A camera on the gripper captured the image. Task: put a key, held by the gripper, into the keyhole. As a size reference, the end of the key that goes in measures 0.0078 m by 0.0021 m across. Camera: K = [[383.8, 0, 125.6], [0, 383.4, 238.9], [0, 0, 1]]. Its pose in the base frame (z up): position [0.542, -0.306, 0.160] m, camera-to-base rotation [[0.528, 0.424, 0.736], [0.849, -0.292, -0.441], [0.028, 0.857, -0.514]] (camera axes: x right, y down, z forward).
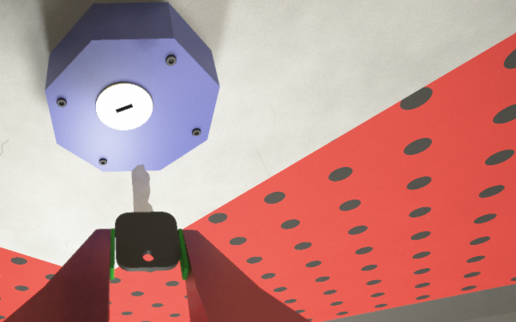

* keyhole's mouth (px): (124, 108)
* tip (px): (140, 166)
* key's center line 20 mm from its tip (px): (144, 207)
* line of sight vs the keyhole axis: 40°
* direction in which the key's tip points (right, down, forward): [-0.04, -0.87, 0.48]
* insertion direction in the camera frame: [-0.03, -0.86, 0.51]
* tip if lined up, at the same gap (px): (126, 160)
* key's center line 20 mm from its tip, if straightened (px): (143, 206)
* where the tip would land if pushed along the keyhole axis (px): (137, 114)
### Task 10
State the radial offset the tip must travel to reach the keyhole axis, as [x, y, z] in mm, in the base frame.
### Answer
[-6.1, -3.1, 0.0]
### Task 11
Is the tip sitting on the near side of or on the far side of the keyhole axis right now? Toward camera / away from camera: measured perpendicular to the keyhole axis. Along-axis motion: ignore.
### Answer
far side
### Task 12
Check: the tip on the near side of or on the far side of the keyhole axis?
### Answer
far side
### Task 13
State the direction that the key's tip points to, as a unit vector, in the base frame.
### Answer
[-0.04, 0.01, -1.00]
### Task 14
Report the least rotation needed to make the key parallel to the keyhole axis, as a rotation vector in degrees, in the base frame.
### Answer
[0, -2, 0]
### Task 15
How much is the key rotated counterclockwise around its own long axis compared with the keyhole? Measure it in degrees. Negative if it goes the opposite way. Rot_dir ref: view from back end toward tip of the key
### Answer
-24
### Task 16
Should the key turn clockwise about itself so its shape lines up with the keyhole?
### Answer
no
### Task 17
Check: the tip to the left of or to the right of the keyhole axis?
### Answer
right
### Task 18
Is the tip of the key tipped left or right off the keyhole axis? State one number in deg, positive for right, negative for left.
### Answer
-1
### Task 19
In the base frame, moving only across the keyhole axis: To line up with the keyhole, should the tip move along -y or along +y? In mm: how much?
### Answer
3.1 mm -y
